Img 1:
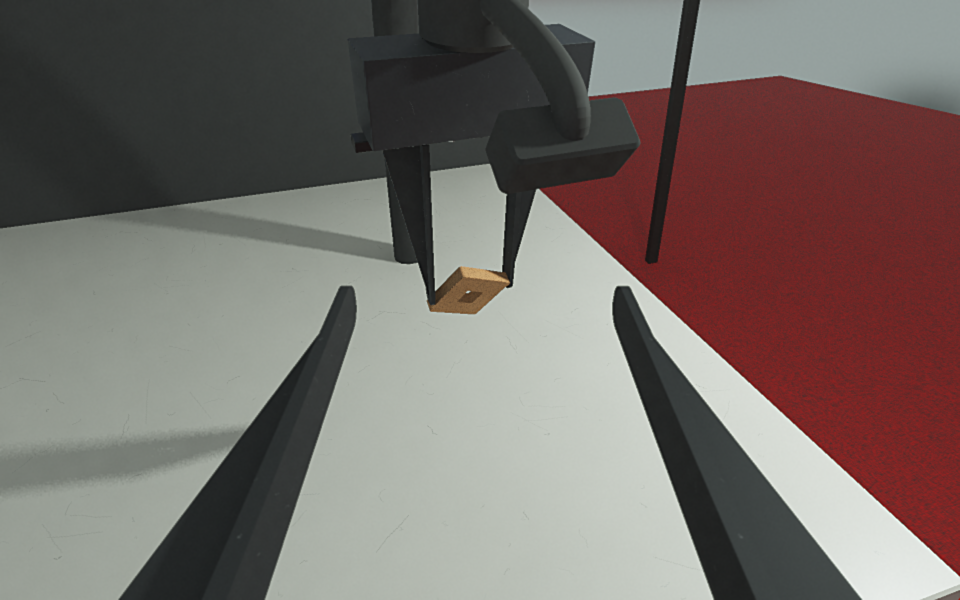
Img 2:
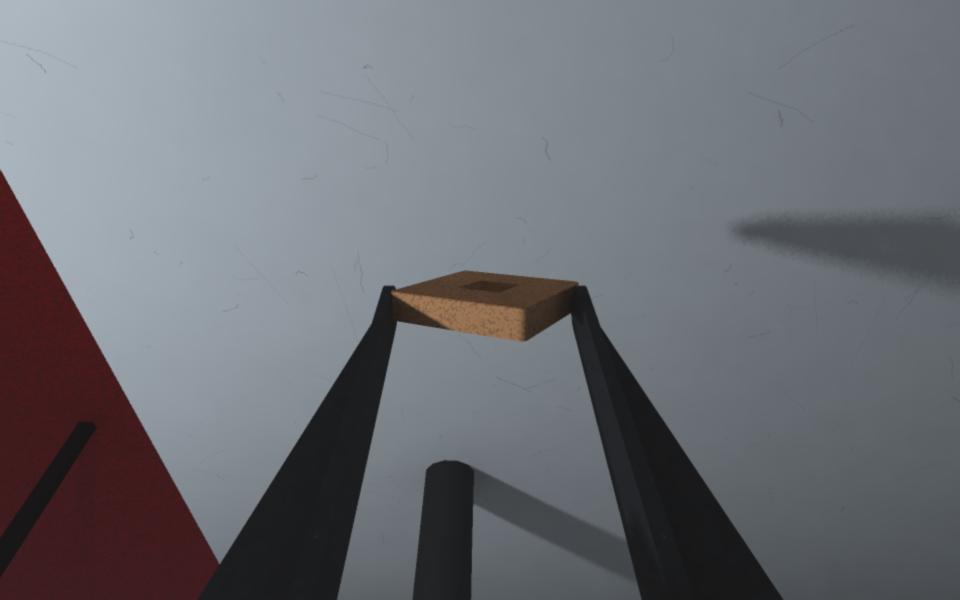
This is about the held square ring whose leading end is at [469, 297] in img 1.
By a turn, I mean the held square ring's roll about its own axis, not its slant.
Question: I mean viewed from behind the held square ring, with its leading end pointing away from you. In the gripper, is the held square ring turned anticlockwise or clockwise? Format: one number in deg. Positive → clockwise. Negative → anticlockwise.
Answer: -29

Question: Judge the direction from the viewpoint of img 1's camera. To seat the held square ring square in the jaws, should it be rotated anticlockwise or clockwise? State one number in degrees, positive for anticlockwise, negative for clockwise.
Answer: +29

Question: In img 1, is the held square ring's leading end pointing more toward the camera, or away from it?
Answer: Toward
